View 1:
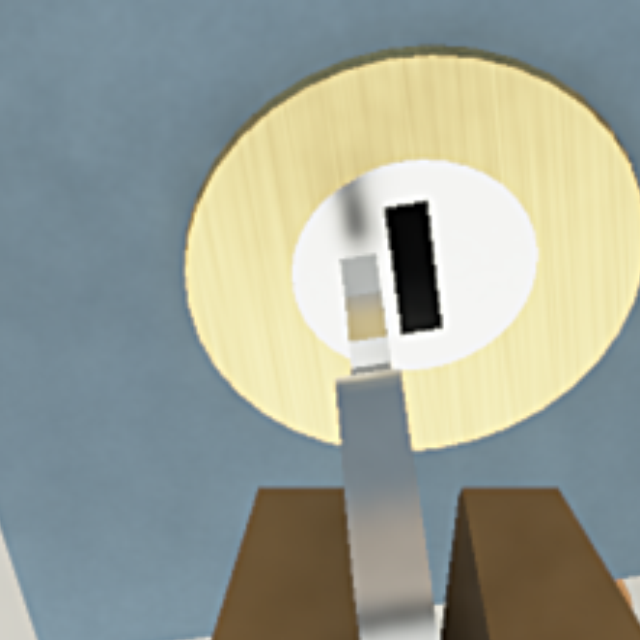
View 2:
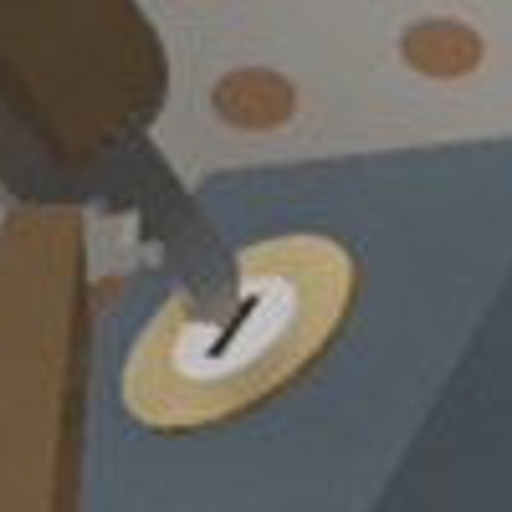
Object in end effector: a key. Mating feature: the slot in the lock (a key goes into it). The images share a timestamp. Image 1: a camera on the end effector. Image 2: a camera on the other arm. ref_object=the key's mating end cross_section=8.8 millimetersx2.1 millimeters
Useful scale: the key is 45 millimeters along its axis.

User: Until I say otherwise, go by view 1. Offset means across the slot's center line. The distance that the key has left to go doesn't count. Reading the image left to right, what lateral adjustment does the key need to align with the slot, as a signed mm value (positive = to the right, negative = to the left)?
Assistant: +3.1 mm
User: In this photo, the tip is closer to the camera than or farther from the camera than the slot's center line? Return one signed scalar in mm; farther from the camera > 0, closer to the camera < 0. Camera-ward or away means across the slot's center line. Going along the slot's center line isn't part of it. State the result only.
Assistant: -2.1
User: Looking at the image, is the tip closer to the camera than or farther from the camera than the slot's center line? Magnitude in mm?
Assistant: 2.1 mm closer
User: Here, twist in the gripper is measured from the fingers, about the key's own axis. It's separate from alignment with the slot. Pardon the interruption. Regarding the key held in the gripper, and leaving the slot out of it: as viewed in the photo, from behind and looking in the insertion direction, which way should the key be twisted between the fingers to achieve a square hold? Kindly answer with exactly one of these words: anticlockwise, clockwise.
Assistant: clockwise
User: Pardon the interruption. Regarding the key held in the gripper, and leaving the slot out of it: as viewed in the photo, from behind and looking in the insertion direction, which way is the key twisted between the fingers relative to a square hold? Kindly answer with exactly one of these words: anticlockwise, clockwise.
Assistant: anticlockwise
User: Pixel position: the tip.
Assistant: [362, 282]
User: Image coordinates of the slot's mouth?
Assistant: [414, 269]
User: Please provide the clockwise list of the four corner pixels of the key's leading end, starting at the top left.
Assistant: [341, 266], [377, 260], [383, 297], [347, 303]
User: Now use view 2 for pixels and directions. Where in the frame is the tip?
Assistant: [227, 317]
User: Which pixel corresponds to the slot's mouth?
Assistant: [233, 327]
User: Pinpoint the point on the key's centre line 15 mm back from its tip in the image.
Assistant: [146, 207]
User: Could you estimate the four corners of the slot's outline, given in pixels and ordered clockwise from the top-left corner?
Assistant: [246, 295], [264, 295], [220, 359], [201, 359]
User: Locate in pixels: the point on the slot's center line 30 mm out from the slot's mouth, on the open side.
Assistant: [70, 105]
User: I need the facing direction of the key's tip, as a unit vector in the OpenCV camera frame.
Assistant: [0.52, 0.69, 0.50]
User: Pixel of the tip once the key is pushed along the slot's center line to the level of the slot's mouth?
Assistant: [244, 341]
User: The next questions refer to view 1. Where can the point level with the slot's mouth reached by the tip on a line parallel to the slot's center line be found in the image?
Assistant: [358, 248]
